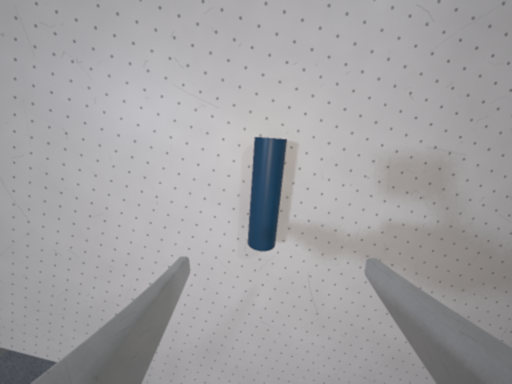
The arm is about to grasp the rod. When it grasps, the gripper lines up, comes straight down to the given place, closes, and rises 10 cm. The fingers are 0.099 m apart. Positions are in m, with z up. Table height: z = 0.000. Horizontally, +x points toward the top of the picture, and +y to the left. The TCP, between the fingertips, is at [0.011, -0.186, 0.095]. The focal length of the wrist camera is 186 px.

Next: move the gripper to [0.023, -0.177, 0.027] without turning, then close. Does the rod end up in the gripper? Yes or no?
No
